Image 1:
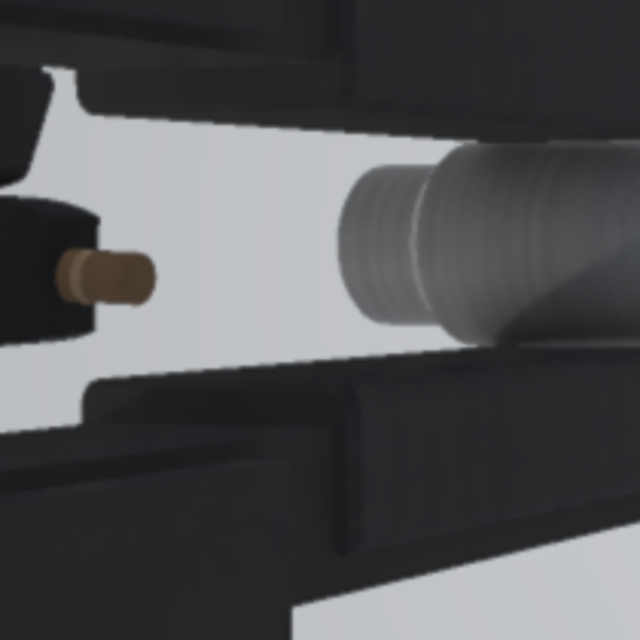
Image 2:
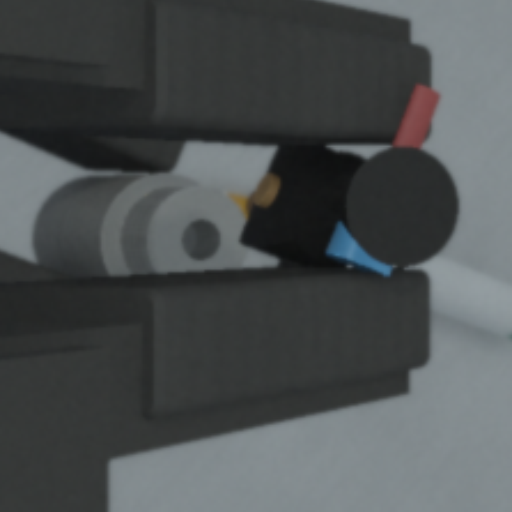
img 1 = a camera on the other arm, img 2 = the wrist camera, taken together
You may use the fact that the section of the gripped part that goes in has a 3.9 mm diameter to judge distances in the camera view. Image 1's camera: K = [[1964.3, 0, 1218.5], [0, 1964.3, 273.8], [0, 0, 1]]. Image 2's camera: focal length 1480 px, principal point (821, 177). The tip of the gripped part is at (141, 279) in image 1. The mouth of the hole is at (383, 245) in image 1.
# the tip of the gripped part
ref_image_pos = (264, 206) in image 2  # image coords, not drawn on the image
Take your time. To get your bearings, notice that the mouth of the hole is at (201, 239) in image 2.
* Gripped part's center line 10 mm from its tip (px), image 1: (7, 271)
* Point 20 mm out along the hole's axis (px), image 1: (143, 246)
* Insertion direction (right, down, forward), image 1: [0.98, 0.00, -0.20]
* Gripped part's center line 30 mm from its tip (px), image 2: (399, 206)
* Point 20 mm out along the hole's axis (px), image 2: (304, 242)
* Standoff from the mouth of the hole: 17.0 mm
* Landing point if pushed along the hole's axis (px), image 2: (178, 206)
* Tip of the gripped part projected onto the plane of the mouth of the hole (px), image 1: (351, 278)

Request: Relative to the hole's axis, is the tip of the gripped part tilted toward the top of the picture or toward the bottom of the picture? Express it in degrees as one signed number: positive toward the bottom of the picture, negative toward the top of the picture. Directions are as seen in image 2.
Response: 0

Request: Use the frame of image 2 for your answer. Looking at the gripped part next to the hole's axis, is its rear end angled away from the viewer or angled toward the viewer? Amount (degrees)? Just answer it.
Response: Toward, 10°

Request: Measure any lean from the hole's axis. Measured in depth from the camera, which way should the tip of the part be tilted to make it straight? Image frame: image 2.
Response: Toward the camera

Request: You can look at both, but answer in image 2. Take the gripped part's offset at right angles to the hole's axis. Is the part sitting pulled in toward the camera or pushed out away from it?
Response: Pulled in toward the camera, 2.7 mm.

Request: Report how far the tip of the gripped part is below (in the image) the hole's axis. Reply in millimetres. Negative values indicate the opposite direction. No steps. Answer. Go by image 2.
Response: -3.5

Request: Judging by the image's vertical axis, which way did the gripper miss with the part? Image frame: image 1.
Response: Down

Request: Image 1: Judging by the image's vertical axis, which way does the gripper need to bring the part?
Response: Up
